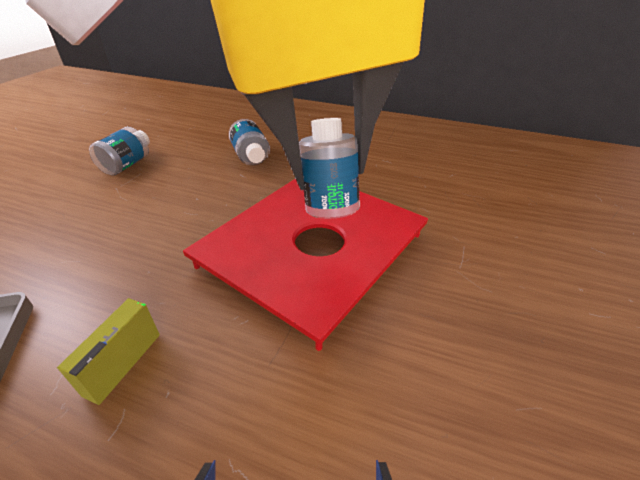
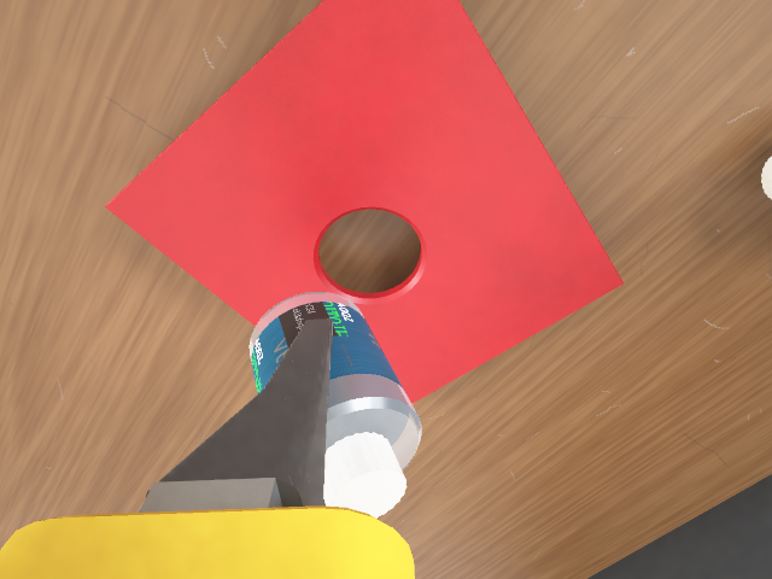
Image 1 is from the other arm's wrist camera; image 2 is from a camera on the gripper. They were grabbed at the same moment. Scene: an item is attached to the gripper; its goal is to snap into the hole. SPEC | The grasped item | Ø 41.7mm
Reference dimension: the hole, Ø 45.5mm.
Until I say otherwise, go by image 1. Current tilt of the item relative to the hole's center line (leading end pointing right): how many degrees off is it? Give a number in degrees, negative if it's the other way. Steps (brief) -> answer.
Leading end at (332, 209)
50 mm back along its center line: (327, 144)
If it were straight, that would be at (334, 150)
The difference has a component of 6.9 px left
At about 1.43 px/mm, that's 6.9 / 1.43 = 4.8 mm
Its rear end leans asin(4.8 / 50) = 6° that way, so its leading end points right
Final answer: 6
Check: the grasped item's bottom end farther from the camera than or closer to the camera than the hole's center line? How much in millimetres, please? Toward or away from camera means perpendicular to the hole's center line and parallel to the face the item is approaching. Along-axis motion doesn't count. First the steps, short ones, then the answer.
Image 1: leading end at (332, 209), hole at (319, 237)
Image 2: leading end at (308, 338), hole at (370, 259)
Let g be the gap along the axis, d the offset away from image 1's camera, and s the offset to the right in image 1
s ≈ 10.5 mm
In image 1 it looks 21.5 mm out along the axis: 0.77 g + 0.64 d - 0.01 s = 21.5
In image 2 it looks -24.0 mm across the axis (right is positive): 0.95 d - 0.33 s = -24.0
Solving: g = 46.0 mm, d = -21.6 mm
Final answer: 21.6 mm closer
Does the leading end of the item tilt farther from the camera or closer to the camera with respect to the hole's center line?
closer
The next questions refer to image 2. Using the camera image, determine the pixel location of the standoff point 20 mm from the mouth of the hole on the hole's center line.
(372, 285)
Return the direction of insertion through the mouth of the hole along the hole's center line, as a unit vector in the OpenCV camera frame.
[-0.07, -0.57, 0.82]
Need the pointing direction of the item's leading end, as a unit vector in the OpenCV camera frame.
[-0.36, -0.52, 0.78]
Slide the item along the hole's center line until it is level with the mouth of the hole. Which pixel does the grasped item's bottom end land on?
(316, 268)
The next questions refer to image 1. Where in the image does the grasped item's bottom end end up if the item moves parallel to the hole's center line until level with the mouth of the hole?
(331, 254)
